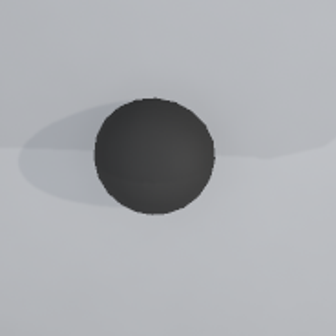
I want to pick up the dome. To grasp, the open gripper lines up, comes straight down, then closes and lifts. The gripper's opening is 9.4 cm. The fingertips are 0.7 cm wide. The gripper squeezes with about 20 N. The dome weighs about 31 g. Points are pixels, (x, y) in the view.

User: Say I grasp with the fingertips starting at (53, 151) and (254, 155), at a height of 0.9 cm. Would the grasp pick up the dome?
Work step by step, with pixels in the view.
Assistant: Way in: clear.
The fingers overlap it by 2.1 cm from their tips.
Width at the pads: 5.4 cm
Once gripped, the pads press on it about 25° from head-on.
Weight: about 31 g
Center of mass: (153, 165), 0.5 cm horizontally from the middle of where it's gripped
The pads can hold that.
Answer: Yes
